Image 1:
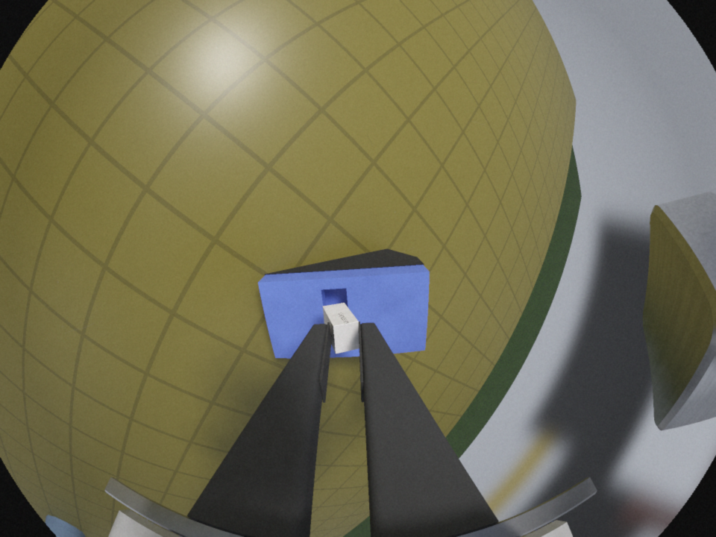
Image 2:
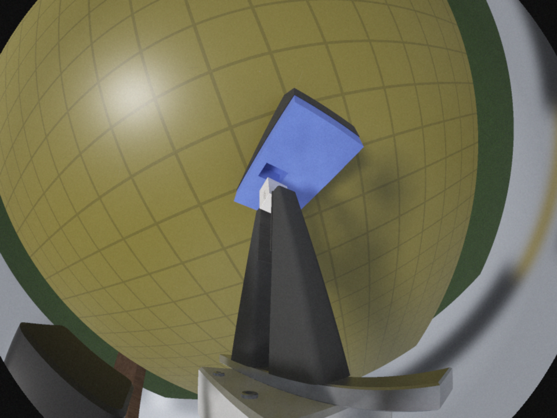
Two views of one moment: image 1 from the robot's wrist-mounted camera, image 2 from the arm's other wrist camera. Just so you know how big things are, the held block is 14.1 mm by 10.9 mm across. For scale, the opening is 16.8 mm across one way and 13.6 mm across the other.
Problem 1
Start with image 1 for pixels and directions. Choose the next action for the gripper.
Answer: Swing the held block's back end 18 degrees to the left and 4 degrees further from the camera, pivoting on its leading end. Shift the held block 1.2 mm nearer to the camera. Then push it straight in.
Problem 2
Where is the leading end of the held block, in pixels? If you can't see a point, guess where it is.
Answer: (334, 317)
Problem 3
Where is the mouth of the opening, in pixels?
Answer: (335, 303)
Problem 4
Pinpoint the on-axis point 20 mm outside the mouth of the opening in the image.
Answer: (332, 320)
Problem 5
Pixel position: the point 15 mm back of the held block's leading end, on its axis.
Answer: (342, 331)
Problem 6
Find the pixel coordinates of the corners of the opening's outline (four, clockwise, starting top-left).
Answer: (321, 289), (346, 288), (348, 316), (324, 317)
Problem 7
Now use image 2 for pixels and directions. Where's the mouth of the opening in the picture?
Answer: (273, 174)
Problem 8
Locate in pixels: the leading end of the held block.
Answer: (273, 188)
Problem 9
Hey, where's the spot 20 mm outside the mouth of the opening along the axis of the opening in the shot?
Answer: (270, 194)
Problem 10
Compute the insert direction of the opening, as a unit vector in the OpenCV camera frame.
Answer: [0.07, -0.75, 0.66]
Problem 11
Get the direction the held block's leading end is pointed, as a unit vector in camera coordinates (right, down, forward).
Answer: [-0.08, -0.54, 0.84]
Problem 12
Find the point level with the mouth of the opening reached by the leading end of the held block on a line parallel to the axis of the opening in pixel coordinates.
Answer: (274, 174)
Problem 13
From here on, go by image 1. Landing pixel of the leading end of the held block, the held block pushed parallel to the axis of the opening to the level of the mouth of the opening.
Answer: (336, 305)
